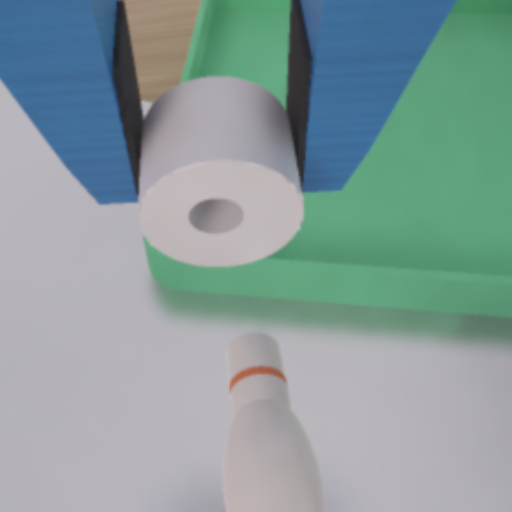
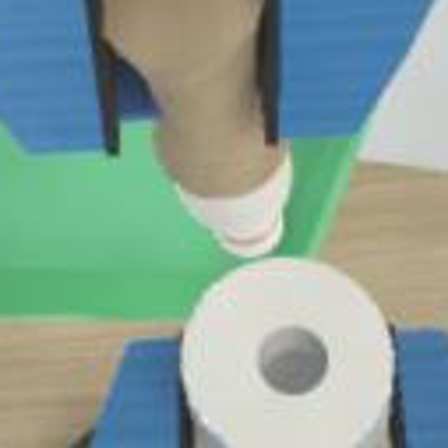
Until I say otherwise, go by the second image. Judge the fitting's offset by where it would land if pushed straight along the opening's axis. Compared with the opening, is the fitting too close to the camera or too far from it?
Too far
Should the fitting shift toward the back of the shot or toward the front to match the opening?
Toward the front
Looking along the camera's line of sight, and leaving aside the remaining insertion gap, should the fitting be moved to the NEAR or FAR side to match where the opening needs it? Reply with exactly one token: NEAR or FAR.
NEAR
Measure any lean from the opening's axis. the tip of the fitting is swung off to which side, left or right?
right
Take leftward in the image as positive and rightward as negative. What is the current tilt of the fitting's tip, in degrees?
-3°
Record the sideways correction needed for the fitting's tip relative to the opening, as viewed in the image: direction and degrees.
Left, 3°
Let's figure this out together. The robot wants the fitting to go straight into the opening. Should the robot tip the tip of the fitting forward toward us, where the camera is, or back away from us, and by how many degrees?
Forward toward us, 8 degrees.
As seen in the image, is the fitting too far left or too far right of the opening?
Too far left
